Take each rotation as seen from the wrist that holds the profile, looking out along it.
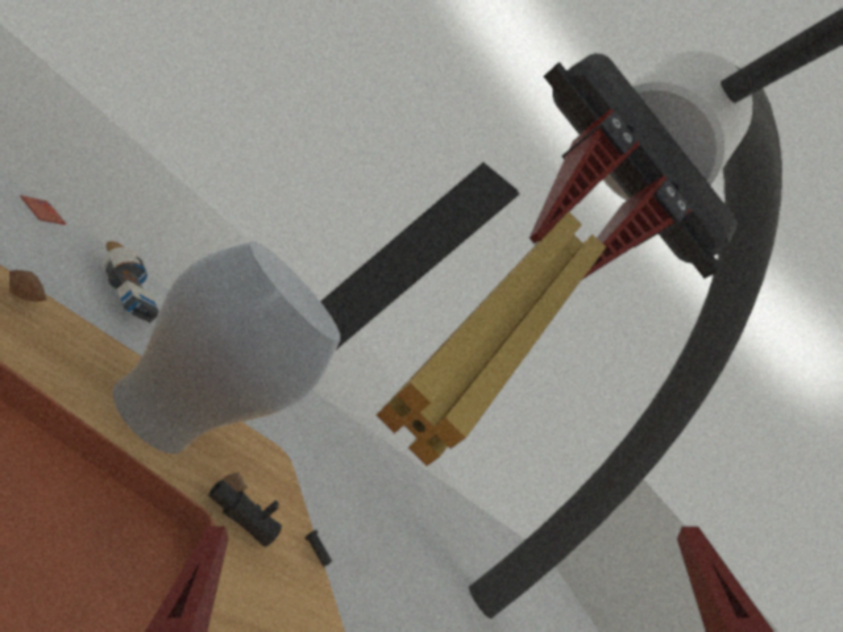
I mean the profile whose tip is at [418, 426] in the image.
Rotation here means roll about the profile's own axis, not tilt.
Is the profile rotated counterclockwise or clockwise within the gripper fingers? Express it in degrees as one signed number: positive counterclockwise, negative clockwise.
-8
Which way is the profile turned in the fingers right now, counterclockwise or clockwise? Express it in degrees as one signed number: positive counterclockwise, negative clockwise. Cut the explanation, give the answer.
-8
